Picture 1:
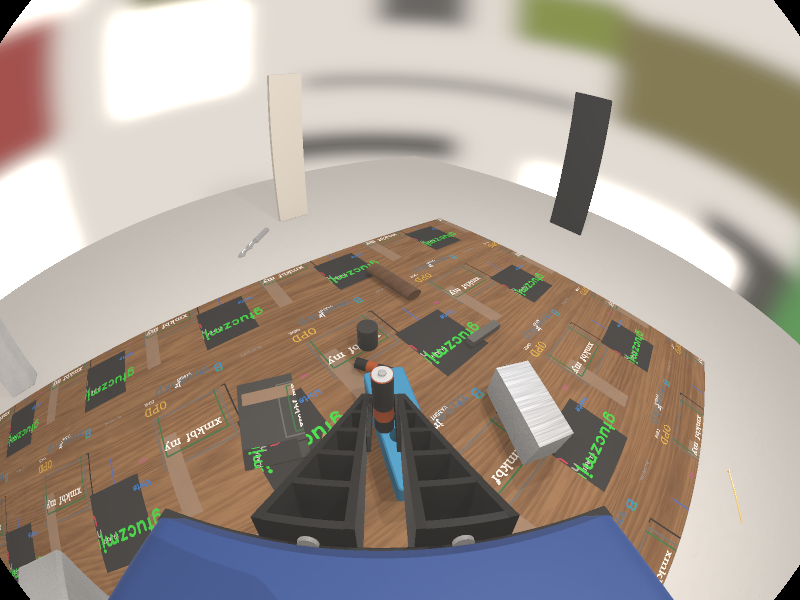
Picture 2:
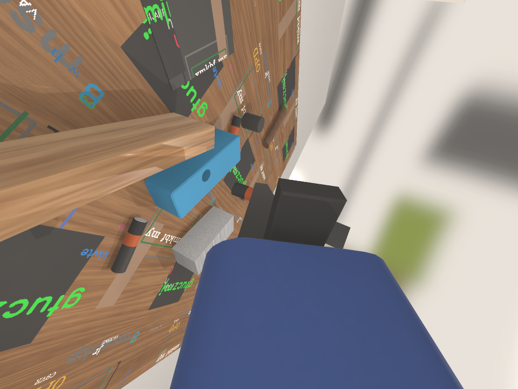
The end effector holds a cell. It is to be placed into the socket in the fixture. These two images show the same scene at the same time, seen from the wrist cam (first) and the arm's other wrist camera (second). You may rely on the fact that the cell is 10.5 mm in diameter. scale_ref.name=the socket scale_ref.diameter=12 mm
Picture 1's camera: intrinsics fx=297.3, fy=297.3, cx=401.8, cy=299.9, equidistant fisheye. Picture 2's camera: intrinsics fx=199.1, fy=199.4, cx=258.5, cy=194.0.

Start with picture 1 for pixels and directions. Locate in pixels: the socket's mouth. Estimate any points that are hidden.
[398, 434]
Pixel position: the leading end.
[384, 425]
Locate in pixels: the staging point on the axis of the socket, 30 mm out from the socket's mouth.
[399, 411]
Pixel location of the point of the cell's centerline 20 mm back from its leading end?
[383, 405]
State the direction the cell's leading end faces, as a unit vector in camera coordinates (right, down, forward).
[-0.02, 0.82, 0.57]
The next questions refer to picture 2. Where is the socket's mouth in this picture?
[206, 175]
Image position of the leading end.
[234, 188]
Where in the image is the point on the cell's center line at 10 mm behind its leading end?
[245, 192]
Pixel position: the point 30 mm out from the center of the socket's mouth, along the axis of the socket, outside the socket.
[234, 187]
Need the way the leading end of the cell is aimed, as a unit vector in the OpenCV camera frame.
[-0.90, -0.33, 0.27]
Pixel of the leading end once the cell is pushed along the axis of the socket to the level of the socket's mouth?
[195, 171]
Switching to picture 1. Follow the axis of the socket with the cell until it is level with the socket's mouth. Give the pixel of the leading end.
[384, 452]
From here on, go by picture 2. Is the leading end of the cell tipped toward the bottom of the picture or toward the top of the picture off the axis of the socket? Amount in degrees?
2° down
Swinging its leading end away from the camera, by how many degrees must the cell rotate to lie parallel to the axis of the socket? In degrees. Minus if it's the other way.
+1
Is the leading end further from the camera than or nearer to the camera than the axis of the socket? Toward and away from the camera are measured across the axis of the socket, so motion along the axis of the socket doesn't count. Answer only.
Nearer
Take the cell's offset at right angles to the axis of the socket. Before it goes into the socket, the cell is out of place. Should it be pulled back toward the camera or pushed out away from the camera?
Pushed out
